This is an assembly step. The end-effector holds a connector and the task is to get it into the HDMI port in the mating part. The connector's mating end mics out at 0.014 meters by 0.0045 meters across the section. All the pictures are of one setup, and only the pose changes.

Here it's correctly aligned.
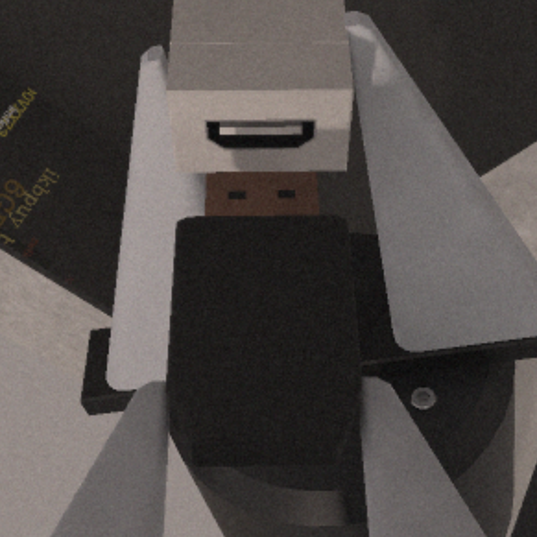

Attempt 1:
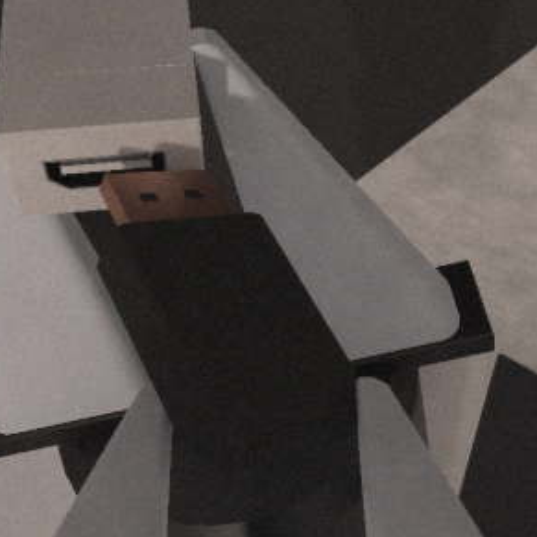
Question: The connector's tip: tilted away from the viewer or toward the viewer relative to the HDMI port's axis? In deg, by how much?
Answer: 3.7° toward

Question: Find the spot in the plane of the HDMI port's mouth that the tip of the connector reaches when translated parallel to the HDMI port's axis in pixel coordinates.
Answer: (150,167)

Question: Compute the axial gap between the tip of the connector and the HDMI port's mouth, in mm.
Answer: 2.6

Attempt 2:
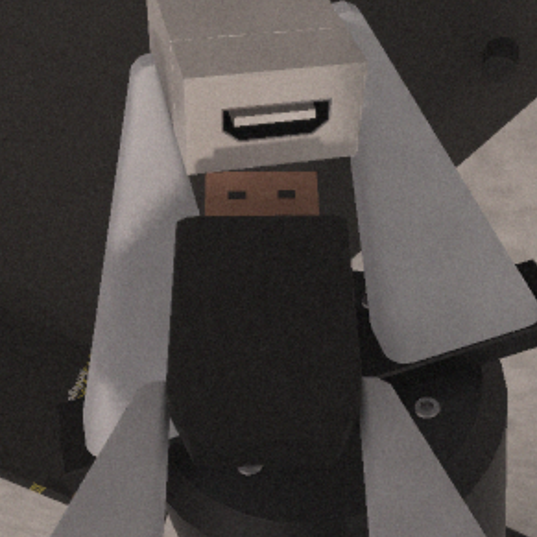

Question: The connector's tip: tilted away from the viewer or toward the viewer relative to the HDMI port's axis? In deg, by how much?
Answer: 3.9° toward

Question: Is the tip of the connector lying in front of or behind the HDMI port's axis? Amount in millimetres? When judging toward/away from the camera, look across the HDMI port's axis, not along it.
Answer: 2.6 mm behind

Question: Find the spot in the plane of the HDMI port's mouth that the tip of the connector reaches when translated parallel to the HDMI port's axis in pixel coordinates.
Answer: (248,150)

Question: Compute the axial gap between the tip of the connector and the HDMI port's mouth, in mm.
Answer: 7.4

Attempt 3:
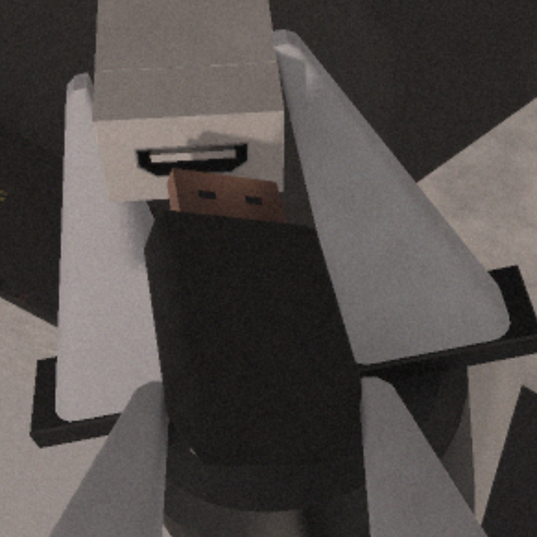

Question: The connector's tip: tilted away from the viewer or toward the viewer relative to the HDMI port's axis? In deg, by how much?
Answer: 0.2° away

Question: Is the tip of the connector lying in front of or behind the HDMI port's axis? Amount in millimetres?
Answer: 0.6 mm in front

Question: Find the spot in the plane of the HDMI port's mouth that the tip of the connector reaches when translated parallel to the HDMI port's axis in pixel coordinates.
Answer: (217,156)

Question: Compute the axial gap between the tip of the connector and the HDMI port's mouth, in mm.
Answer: 5.5
